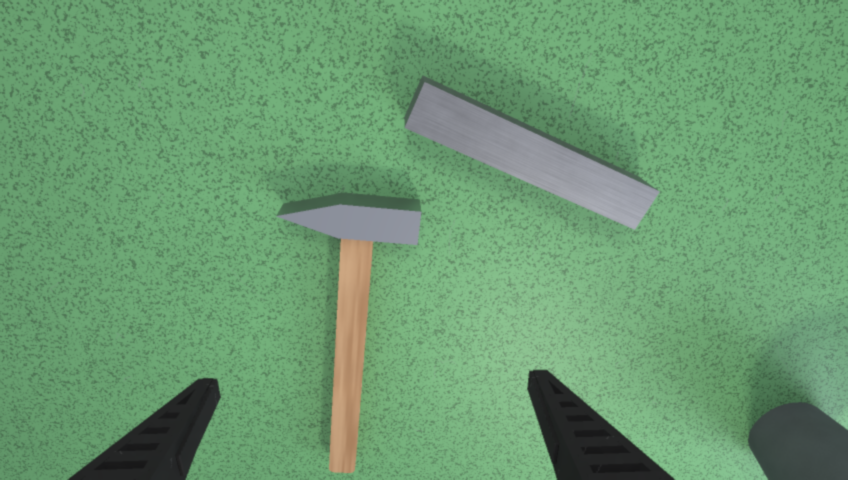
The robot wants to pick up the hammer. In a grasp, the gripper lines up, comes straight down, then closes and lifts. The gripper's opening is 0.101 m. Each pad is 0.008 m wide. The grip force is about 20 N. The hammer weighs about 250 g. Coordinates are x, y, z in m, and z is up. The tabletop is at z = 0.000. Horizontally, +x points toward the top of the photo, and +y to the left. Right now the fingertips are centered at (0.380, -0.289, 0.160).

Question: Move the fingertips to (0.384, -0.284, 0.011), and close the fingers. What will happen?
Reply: A finger hits the hammer on the way in.

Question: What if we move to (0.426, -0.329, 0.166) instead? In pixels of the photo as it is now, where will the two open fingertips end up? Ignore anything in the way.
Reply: (330, 265) and (681, 259)

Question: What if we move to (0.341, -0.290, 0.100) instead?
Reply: (276, 368) and (495, 363)

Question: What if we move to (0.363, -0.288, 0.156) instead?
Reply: (227, 417) and (518, 409)
